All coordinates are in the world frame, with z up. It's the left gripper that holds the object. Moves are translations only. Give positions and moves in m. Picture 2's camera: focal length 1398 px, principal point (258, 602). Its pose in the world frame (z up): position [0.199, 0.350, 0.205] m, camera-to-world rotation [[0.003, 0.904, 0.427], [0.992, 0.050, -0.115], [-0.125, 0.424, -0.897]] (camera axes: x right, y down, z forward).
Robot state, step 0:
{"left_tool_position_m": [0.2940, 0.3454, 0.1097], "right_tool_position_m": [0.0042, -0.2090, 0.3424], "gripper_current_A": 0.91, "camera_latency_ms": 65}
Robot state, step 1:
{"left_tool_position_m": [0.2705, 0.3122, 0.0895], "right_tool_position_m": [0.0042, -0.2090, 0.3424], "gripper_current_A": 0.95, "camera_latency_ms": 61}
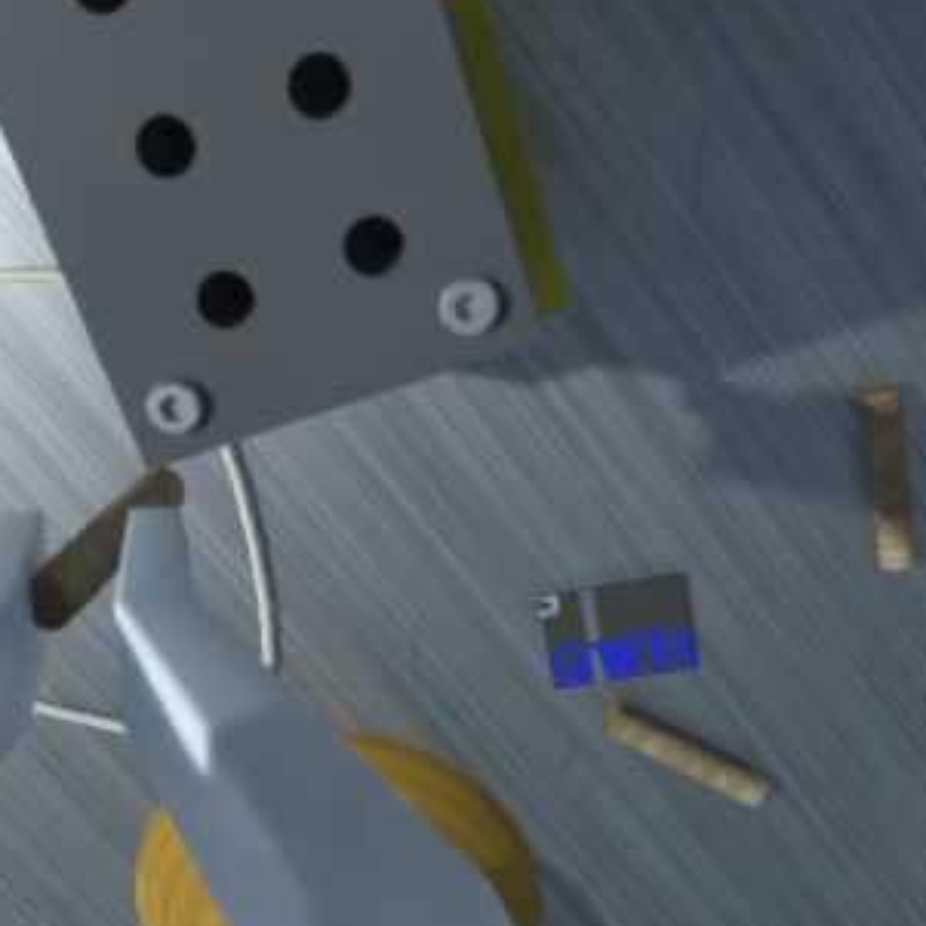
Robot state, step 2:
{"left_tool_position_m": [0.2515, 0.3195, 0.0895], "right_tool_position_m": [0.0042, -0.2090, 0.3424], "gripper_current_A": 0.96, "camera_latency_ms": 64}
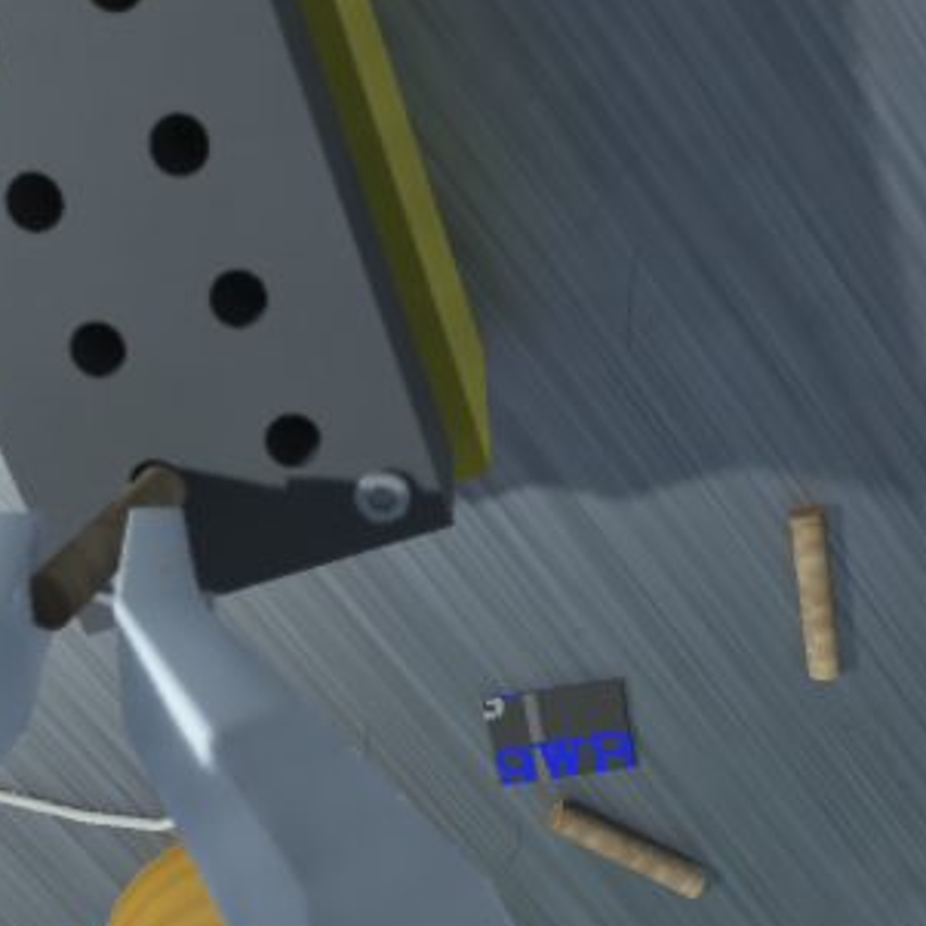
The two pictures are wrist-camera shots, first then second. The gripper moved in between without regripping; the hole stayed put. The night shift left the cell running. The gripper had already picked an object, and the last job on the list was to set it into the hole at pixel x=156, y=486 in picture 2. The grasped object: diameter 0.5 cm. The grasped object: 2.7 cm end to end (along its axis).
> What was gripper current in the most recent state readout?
0.96 A
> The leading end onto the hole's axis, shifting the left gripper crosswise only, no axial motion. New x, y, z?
[0.2514, 0.3188, 0.0895]
